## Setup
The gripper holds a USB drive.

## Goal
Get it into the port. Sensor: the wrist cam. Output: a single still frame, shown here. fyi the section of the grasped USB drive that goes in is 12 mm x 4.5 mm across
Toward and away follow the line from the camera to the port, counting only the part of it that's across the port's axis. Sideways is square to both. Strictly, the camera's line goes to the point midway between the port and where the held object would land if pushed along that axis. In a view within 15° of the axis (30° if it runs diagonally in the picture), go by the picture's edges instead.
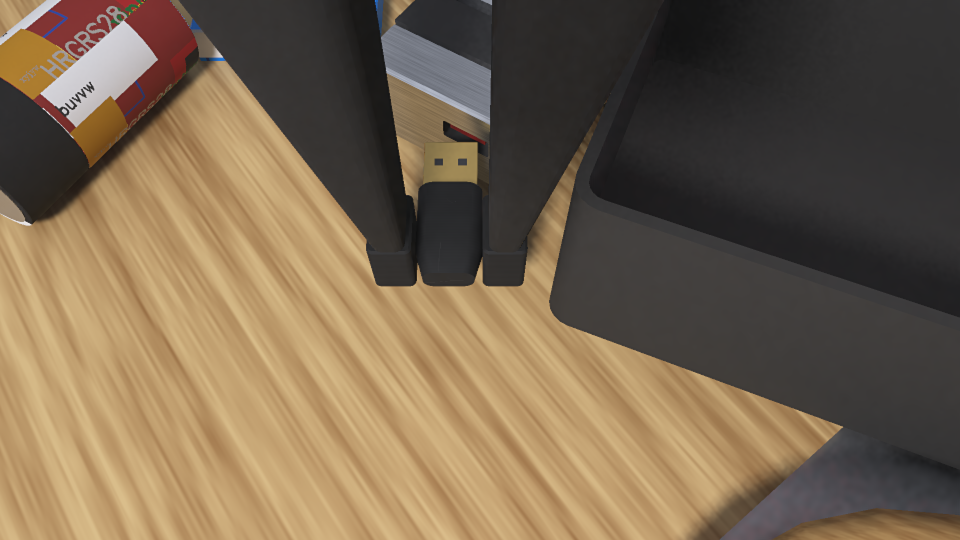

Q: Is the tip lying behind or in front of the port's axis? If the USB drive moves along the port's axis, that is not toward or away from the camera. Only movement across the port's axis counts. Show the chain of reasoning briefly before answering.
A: Tip at (451, 147), port at (465, 139)
Gap along the axis ≈ 5.1 mm
Pushed straight in, it lands at (463, 133)
Its miss has a component of 3.0 px toward the viewer
Scale that way ≈ 2.35 px/mm
Offset = 3.0 / 2.35 = 1.3 mm
Answer: In front
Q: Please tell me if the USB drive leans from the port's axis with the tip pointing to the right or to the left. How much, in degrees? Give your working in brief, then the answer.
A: Tip at (451, 147)
30 mm back along its center line: (448, 263)
If it were straight, that would be at (371, 239)
The difference has a component of 73.2 px to the right
At about 4.77 px/mm, that's 73.2 / 4.77 = 15.3 mm
Its back end leans asin(15.3 / 30) = 31° that way, so its tip points to the left
Answer: Left, 31 deg
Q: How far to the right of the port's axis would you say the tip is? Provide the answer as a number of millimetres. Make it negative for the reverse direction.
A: -1.2
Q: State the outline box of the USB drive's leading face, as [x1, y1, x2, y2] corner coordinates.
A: [424, 141, 477, 153]
